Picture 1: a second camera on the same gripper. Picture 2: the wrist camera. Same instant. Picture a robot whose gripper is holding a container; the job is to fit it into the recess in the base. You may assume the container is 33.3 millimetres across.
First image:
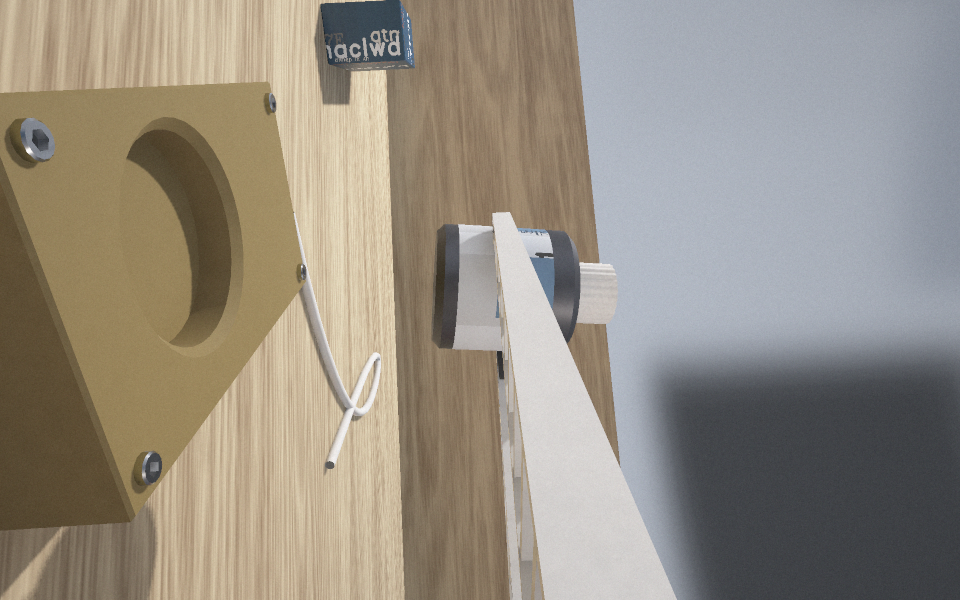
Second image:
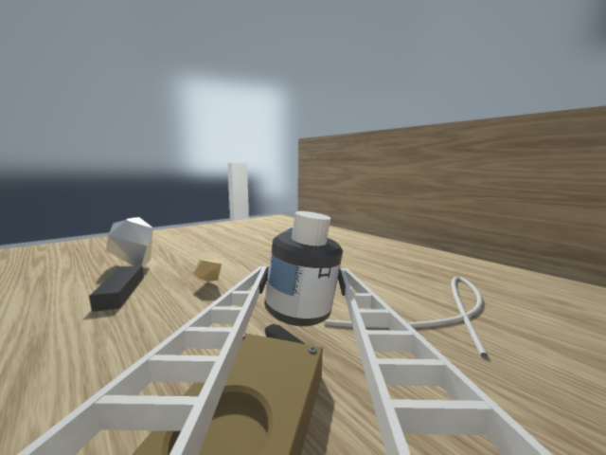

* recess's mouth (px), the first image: (194, 240)
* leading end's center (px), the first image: (434, 285)
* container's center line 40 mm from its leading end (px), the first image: (579, 292)
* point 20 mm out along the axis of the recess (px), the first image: (298, 234)
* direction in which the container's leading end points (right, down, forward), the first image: [-0.99, -0.05, -0.11]
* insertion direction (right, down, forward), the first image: [-1.00, 0.06, -0.02]
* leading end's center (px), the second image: (297, 308)
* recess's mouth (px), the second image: (220, 427)
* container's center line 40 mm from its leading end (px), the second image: (310, 231)
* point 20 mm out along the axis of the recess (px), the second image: (218, 389)
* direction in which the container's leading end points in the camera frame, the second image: [-0.16, 0.96, 0.21]
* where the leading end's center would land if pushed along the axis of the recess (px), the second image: (296, 381)
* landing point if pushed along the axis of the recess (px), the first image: (271, 295)
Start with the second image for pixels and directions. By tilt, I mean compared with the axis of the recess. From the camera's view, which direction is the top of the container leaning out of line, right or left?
Right
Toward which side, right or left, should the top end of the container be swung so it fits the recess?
left
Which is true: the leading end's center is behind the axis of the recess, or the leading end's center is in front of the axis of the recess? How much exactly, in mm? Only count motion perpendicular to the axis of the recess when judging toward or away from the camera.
behind, 18.6 mm
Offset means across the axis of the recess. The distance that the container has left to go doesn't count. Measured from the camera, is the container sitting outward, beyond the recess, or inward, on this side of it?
Outward
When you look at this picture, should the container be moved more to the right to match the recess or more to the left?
left
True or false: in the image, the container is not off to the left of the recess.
True
